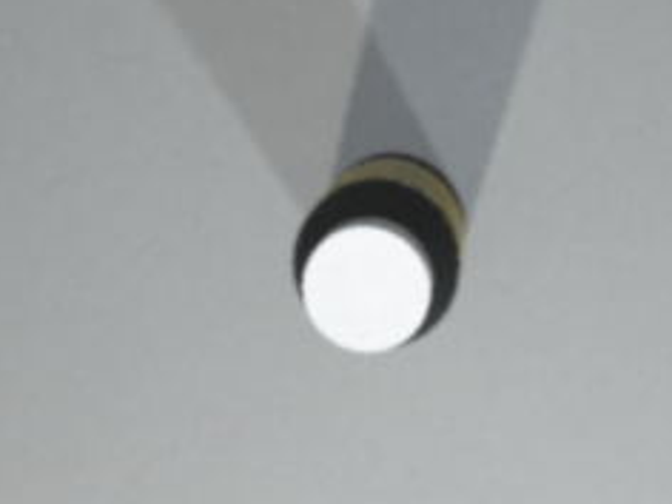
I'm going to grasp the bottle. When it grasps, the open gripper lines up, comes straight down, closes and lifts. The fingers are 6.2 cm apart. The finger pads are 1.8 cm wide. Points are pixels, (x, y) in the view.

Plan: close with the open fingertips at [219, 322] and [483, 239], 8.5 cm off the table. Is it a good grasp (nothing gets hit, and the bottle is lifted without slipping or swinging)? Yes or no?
No
